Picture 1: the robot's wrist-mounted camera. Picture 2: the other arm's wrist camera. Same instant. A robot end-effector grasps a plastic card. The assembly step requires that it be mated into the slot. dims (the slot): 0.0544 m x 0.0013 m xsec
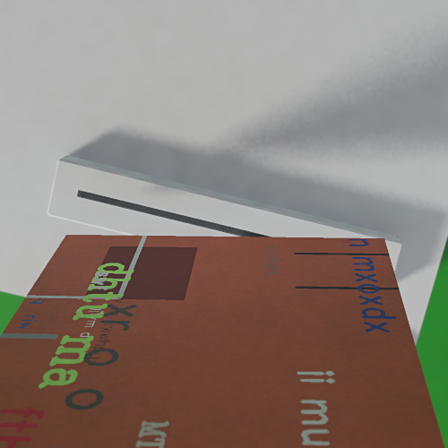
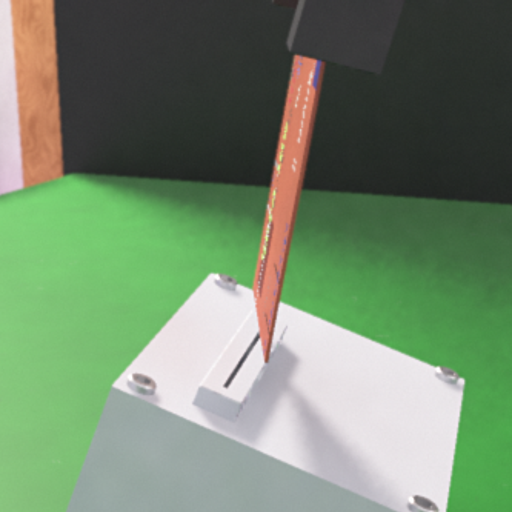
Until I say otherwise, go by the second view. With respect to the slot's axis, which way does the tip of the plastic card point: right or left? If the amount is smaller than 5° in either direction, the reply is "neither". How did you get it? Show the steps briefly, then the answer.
Tip at (259, 323)
50 mm back along its center line: (297, 116)
If it were straight, that would be at (341, 128)
The difference has a component of 44.5 px left
At about 4.41 px/mm, that's 44.5 / 4.41 = 10.1 mm
Its tail end leans asin(10.1 / 50) = 12° that way, so its tip points right
Final answer: right
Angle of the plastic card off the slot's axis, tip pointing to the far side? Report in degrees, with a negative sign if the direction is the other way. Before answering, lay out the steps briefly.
If it were straight, the plastic card would be seen about 71° from end-on
It's seen about 72° from end-on
Its tail end leans 72 - 71 = 1° to the far side, so its tip points to the near side
Final answer: -1
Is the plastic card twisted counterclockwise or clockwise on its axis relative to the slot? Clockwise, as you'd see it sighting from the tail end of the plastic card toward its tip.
counterclockwise
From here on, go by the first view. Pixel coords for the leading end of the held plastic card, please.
(224, 238)
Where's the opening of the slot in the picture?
(225, 229)
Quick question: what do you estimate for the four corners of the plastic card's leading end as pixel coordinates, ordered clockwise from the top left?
(74, 234), (376, 237), (375, 242), (75, 239)
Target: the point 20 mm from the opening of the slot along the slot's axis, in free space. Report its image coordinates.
(221, 254)
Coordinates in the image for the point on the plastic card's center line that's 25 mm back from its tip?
(211, 309)
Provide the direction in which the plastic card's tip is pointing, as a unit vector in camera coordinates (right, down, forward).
[0.04, -0.35, 0.94]
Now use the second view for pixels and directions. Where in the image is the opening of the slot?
(247, 352)
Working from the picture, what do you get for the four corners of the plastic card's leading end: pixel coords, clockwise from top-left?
(252, 291), (256, 291), (267, 361), (263, 360)
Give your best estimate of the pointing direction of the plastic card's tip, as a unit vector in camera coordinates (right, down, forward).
[-0.11, 0.89, 0.45]
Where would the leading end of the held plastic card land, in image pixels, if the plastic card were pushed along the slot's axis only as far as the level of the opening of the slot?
(247, 352)
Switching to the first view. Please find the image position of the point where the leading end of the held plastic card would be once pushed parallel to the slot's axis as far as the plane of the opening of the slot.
(225, 229)
